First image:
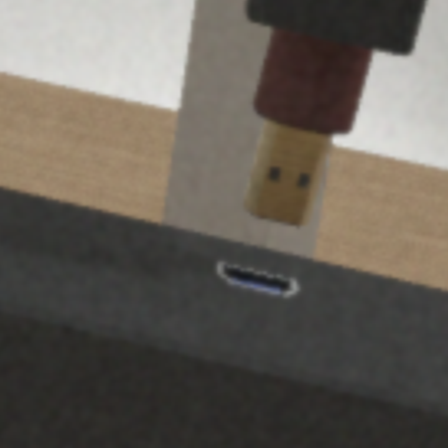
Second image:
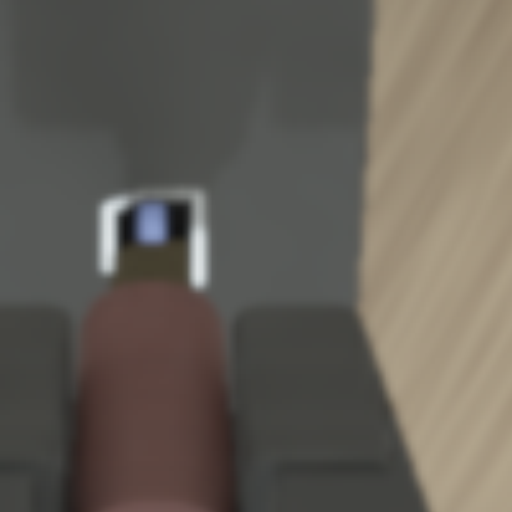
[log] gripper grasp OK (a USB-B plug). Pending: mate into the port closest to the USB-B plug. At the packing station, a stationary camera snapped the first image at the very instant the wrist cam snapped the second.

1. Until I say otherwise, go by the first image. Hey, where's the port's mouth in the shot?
(257, 280)

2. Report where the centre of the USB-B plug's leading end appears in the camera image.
(276, 216)

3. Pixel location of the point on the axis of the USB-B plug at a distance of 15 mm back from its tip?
(307, 97)

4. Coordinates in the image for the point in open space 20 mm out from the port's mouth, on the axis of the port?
(299, 123)

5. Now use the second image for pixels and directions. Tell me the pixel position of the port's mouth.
(153, 238)

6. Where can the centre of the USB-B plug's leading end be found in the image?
(151, 279)

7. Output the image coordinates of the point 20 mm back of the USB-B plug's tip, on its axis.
(152, 390)

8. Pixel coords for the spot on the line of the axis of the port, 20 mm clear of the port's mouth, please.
(153, 338)

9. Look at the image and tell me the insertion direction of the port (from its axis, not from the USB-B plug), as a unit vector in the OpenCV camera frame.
[0.00, -0.44, 0.90]

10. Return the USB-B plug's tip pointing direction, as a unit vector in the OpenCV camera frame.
[-0.01, -0.44, 0.90]

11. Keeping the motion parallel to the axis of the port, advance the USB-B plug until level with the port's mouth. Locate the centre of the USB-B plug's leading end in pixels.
(151, 239)

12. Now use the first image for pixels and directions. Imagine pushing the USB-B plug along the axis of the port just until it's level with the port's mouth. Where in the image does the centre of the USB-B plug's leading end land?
(258, 281)

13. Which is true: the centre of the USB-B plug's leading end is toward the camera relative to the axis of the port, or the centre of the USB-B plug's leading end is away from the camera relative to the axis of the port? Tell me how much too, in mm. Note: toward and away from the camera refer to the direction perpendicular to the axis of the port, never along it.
0.2 mm toward
